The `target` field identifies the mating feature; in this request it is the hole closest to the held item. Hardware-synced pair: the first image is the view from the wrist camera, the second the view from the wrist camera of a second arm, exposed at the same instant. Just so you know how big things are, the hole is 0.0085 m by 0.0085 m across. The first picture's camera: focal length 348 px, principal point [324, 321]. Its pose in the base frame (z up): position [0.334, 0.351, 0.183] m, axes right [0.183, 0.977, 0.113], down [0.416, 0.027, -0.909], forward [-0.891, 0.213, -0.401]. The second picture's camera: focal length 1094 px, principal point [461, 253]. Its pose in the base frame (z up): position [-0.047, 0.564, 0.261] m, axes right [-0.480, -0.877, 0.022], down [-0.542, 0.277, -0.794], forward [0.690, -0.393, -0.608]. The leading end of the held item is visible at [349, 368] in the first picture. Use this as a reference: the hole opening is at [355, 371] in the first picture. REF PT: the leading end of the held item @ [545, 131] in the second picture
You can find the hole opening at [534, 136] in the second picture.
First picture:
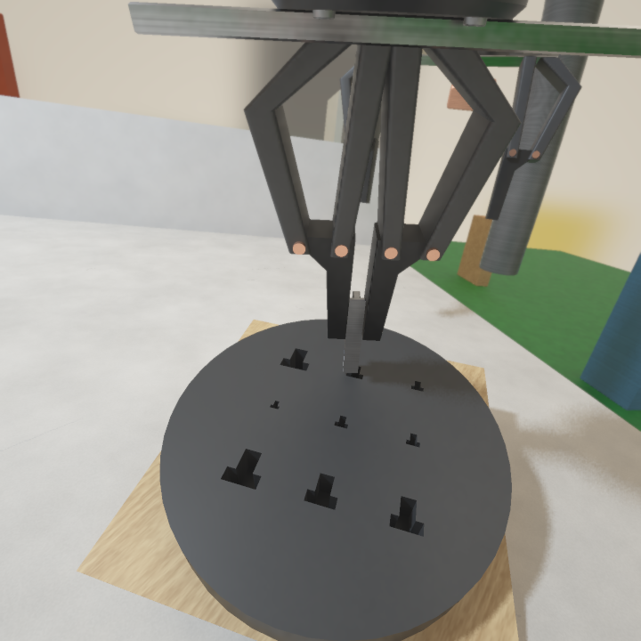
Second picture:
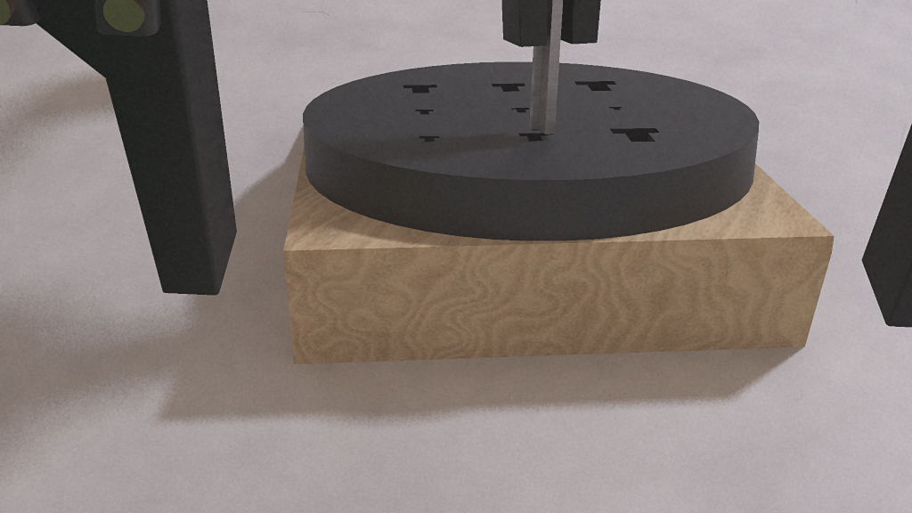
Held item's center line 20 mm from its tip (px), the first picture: [352, 338]
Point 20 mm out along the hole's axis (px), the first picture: [359, 343]
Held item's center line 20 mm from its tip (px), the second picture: [548, 65]
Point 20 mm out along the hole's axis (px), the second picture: [536, 71]
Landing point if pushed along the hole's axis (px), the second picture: [544, 136]
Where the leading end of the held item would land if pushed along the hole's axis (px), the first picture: [349, 370]
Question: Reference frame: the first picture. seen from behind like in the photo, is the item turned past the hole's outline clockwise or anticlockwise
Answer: anticlockwise
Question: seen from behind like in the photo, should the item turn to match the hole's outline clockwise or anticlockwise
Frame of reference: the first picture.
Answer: clockwise
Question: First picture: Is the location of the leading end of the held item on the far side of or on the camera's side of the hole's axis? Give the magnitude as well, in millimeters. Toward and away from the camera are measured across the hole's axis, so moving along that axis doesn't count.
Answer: 0 mm
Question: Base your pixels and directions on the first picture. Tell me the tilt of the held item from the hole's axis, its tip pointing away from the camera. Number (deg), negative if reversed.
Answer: 0
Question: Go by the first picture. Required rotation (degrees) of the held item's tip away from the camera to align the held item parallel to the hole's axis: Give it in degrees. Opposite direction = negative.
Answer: 0
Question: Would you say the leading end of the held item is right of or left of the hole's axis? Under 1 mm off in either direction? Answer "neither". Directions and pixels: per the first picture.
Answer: Left
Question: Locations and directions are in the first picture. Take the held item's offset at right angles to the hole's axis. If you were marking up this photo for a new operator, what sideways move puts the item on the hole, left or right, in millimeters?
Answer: Right, 3 mm
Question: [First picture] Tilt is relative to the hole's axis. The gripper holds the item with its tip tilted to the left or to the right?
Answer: The tip is tilted to the right.
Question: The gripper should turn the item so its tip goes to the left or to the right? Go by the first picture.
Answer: So the tip goes to the left.
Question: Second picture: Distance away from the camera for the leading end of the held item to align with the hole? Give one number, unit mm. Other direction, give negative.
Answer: 0
